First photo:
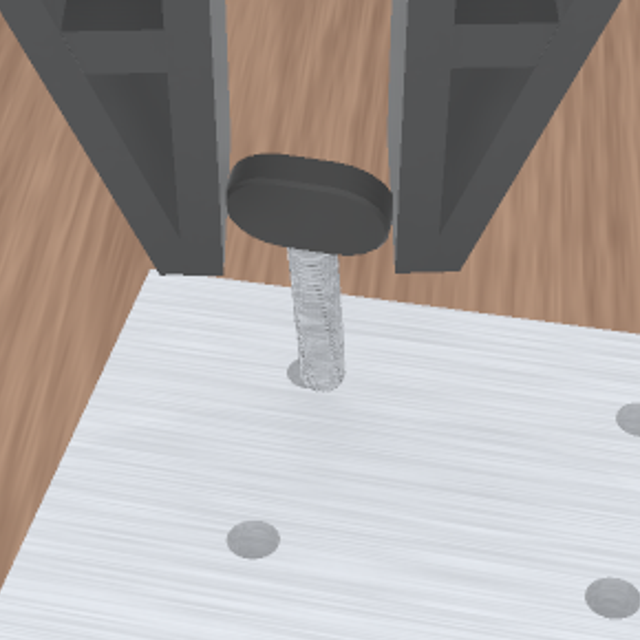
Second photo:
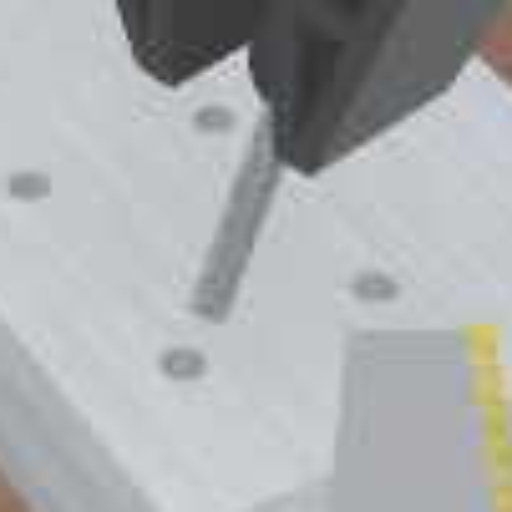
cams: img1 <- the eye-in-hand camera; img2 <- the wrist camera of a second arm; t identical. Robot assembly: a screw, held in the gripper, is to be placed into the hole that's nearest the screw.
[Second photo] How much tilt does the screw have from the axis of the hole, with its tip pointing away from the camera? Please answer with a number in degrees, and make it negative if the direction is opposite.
-14

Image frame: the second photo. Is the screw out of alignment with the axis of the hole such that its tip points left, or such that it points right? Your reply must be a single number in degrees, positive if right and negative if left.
-17

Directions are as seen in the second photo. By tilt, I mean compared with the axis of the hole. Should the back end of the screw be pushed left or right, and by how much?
Left, 17°

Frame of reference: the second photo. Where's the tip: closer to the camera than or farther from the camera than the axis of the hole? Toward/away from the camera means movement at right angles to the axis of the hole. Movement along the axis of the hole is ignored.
farther

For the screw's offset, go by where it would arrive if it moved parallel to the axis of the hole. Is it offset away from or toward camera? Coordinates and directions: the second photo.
Away
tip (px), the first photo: (323, 373)
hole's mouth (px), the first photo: (311, 372)
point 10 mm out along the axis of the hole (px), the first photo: (311, 283)
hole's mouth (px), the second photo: (182, 363)
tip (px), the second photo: (206, 312)
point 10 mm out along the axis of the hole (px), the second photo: (185, 283)
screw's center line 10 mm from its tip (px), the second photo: (242, 221)
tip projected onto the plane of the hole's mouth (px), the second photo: (205, 338)
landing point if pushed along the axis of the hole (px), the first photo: (323, 401)

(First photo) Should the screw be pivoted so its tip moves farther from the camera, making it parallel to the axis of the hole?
no

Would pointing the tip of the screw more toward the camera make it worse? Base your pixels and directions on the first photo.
No
